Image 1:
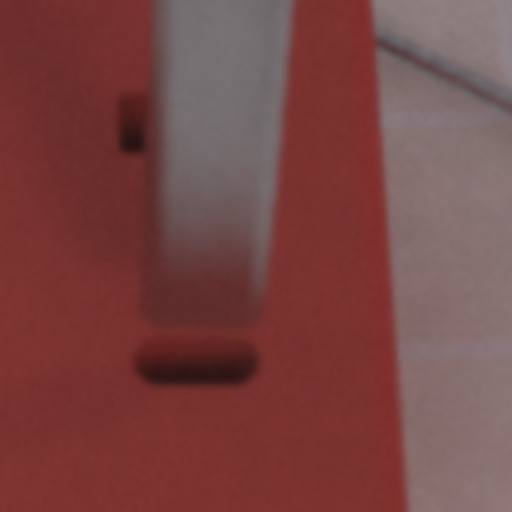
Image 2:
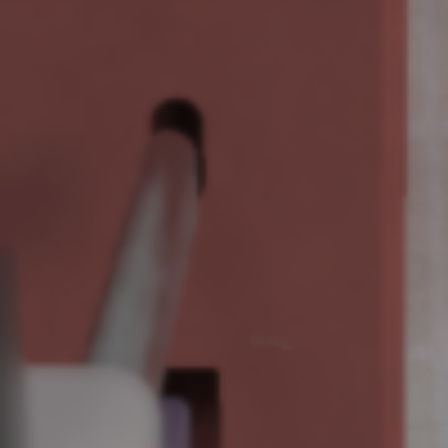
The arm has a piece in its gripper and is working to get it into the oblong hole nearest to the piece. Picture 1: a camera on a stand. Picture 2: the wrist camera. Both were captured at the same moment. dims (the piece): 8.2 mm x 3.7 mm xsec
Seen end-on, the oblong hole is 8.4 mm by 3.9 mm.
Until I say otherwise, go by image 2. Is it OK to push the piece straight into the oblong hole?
Yes. It's lined up and straight, so slide it straight in.
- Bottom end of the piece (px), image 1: [201, 304]
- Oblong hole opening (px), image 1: [196, 360]
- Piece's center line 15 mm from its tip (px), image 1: [210, 168]
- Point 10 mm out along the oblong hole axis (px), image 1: [202, 274]
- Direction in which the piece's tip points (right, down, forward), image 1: [0.02, 0.59, 0.81]
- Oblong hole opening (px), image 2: [177, 152]
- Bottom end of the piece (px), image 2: [169, 185]
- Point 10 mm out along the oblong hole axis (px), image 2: [164, 204]
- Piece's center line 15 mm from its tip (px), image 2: [147, 272]
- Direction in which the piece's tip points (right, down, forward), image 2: [0.00, -0.28, 0.96]
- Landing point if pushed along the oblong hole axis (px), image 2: [178, 151]
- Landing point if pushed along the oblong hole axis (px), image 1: [197, 361]
